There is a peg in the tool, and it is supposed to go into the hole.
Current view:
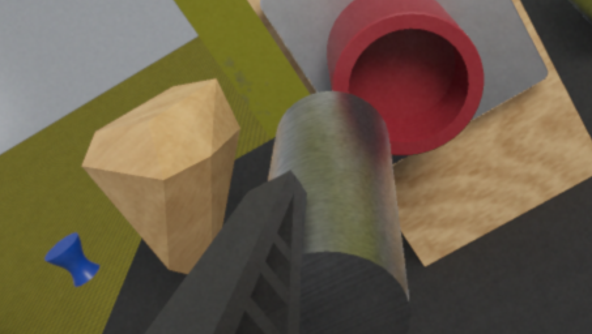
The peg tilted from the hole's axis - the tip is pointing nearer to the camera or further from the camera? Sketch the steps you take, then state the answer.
Tip at (332,142)
50 mm back along its center line: (329,284)
If it were straight, that would be at (348,262)
The difference has a component of 16.4 px further from the camera
At about 4.83 px/mm, that's 16.4 / 4.83 = 3.4 mm
Its rear end leans asin(3.4 / 50) = 4° that way, so its tip points nearer to the camera
Final answer: nearer

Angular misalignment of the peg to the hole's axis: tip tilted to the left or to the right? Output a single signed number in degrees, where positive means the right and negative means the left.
5

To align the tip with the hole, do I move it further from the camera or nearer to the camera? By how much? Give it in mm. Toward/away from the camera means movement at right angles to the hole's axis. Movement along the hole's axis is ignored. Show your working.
Tip at (332,142), hole at (408,86)
Gap along the axis ≈ 4.5 mm
Pushed straight in, it lands at (331,134)
Its miss has a component of 24.6 px further from the camera
Scale that way ≈ 3.73 px/mm
Offset = 24.6 / 3.73 = 6.6 mm
Final answer: 6.6 mm nearer

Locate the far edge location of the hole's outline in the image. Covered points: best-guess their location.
(422,139)

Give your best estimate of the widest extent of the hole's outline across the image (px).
122

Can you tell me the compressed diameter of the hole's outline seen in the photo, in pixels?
112

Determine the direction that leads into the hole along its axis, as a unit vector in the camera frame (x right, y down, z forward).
[-0.08, -0.33, 0.94]

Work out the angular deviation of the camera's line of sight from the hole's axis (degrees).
22

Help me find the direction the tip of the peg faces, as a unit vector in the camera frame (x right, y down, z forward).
[-0.01, -0.41, 0.91]
